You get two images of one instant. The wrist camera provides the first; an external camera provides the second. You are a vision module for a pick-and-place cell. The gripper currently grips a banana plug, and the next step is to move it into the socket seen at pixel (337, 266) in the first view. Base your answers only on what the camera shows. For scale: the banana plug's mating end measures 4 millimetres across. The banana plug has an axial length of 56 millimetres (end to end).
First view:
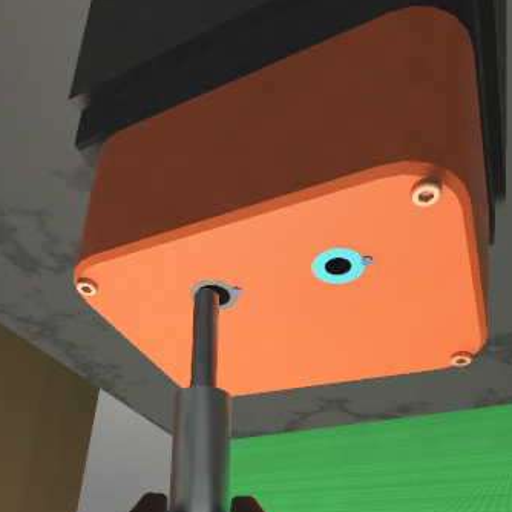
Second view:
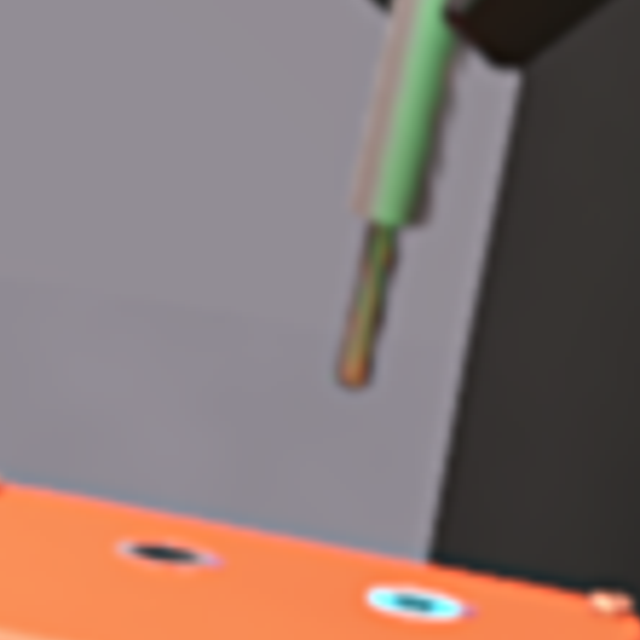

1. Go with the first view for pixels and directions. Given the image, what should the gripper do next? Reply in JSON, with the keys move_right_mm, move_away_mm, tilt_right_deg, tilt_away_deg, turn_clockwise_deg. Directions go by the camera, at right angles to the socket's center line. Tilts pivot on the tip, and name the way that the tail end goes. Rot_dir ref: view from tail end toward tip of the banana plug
{"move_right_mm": 21.4, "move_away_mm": 11.9, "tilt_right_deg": -5, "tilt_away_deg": 0, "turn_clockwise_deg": 0}
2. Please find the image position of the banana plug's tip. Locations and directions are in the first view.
(206, 294)
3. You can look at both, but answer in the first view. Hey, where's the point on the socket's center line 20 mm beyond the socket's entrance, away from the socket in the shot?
(329, 365)
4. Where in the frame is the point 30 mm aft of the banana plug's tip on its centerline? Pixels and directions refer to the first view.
(200, 475)
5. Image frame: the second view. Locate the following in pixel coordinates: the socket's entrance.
(415, 603)
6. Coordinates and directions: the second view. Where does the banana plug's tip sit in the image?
(350, 385)
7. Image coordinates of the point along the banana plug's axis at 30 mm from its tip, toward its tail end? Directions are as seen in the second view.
(415, 99)
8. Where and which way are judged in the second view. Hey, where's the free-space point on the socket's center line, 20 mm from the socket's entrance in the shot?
(446, 404)
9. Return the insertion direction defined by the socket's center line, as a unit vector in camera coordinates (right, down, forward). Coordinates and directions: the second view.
[-0.11, 0.96, 0.27]
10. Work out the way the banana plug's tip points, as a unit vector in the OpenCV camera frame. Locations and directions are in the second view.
[-0.17, 0.93, 0.33]
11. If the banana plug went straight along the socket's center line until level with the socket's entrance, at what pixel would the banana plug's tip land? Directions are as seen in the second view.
(327, 539)
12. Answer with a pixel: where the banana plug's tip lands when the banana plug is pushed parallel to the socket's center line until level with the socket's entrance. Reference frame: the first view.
(219, 207)
